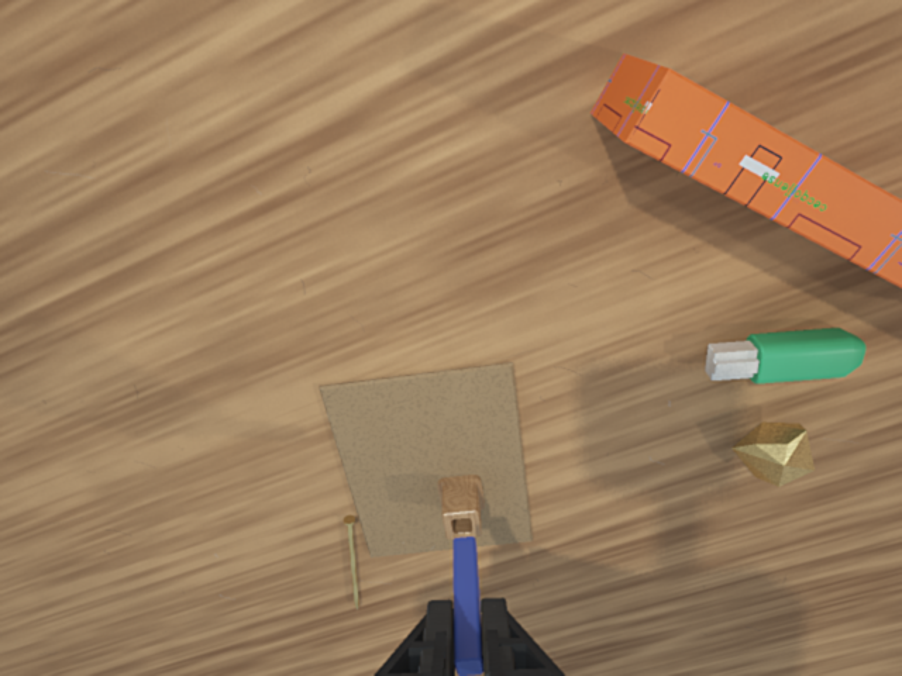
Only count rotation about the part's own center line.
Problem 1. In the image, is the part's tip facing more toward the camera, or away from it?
away
